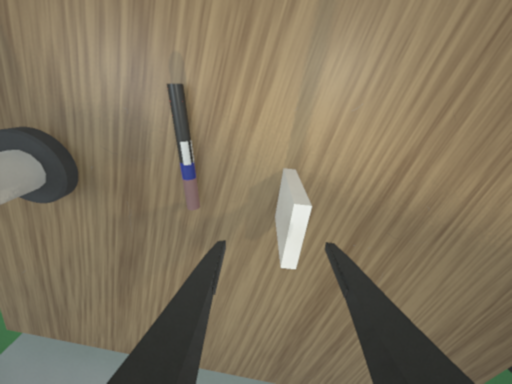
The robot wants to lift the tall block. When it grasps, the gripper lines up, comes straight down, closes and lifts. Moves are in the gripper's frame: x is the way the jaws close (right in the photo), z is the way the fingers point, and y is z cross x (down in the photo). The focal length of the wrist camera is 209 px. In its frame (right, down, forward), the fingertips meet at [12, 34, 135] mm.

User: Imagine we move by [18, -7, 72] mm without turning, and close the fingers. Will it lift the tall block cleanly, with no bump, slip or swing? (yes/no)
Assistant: yes

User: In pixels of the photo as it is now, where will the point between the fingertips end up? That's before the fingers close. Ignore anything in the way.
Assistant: [290, 189]

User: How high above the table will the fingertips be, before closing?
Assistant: 59 mm

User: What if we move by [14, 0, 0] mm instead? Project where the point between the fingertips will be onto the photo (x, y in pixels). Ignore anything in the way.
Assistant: [296, 244]

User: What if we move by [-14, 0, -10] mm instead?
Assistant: [253, 255]

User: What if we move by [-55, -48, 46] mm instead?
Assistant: [201, 153]

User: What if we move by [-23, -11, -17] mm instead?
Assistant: [236, 247]

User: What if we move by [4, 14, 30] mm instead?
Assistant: [276, 233]

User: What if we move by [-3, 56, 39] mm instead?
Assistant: [267, 265]

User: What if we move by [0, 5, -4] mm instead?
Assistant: [275, 254]
